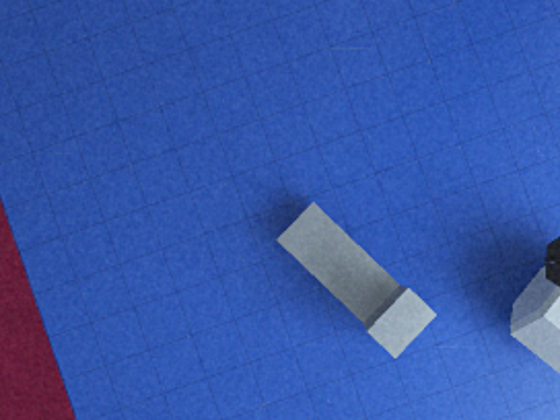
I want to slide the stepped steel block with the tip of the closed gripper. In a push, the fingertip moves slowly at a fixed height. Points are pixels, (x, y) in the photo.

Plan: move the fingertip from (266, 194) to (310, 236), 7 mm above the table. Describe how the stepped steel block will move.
It slides along with almost no turn.
